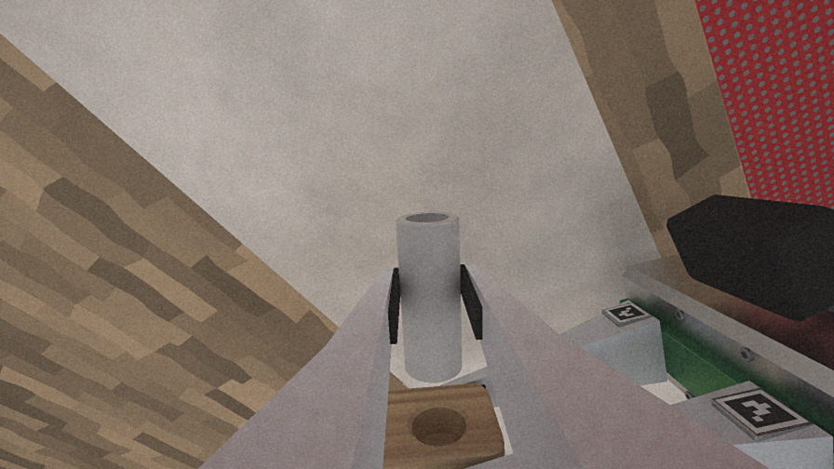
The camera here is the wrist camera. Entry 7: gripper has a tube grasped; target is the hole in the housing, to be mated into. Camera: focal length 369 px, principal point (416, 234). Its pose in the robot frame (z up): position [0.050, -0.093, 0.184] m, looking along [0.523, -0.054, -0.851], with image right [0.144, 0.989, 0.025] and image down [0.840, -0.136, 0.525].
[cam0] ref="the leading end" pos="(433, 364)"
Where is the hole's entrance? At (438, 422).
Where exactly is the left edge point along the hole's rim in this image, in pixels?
(411, 424)
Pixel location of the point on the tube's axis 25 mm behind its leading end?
(430, 305)
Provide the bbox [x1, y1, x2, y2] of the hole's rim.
[411, 404, 466, 443]
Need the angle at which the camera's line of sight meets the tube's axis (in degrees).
56
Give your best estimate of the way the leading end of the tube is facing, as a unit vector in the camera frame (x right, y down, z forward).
[0.05, 0.97, 0.25]
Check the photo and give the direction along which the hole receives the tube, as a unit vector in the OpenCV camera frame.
[0.08, 0.98, 0.21]
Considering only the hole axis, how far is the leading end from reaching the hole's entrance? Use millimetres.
28.1 mm
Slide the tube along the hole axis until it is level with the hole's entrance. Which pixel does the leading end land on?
(438, 427)
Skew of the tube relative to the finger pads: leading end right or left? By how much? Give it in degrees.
0°
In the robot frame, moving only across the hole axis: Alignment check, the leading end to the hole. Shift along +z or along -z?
-z
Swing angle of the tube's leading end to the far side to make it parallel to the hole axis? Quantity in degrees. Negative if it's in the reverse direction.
-2
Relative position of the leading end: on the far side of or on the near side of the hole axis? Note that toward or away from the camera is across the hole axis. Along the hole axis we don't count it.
Near side
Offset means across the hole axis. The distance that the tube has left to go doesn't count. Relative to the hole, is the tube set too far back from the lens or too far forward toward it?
Too far forward toward the lens, 2.9 mm.
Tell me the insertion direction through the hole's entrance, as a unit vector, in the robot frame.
[0.94, -0.07, 0.34]
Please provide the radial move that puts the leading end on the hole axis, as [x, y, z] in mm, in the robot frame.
[1.0, 0.2, -2.7]
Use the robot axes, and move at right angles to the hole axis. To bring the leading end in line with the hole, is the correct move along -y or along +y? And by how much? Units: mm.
0.2 mm +y
